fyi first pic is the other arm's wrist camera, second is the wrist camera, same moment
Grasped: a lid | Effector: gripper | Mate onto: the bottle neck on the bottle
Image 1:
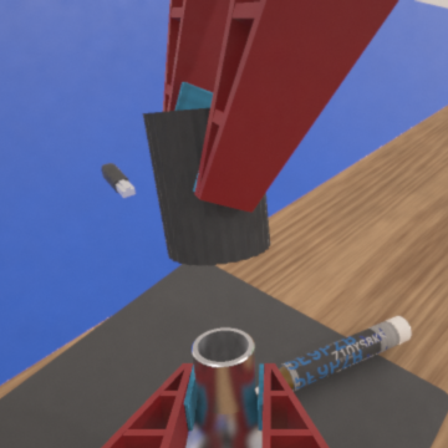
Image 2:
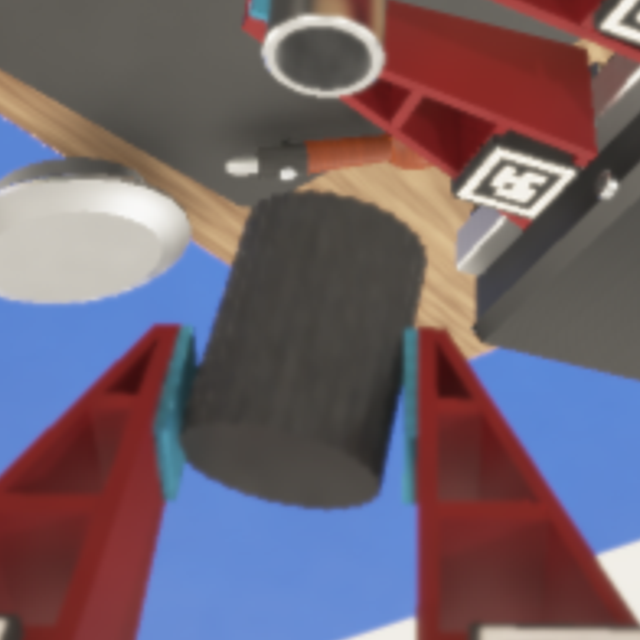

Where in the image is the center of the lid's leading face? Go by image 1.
[219, 248]
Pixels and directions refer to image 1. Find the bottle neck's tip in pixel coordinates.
[223, 345]
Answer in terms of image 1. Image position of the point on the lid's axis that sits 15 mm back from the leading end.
[211, 182]
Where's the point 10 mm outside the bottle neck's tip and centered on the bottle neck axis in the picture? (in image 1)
[220, 315]
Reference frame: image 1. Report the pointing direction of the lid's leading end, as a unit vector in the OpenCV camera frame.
[0.08, 0.91, 0.40]
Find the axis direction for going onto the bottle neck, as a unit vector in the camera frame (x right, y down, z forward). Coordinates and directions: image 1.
[0.00, 0.85, 0.53]
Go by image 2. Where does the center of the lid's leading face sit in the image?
[336, 244]
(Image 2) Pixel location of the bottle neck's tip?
[323, 59]
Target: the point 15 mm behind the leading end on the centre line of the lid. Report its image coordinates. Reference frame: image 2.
[308, 350]
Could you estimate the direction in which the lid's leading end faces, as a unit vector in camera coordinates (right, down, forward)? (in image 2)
[0.19, -0.79, 0.59]
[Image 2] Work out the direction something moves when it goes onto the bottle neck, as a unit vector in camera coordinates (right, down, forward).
[0.03, -0.79, 0.61]
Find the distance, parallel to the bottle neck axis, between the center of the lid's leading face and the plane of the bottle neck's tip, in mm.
30.8 mm
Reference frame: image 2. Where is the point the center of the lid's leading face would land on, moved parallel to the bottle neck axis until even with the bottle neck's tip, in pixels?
[349, 60]
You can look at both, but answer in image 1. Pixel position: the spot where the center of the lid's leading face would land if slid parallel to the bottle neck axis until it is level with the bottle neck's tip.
[227, 353]
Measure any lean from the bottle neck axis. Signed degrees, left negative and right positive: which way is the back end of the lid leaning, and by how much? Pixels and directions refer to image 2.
-9°
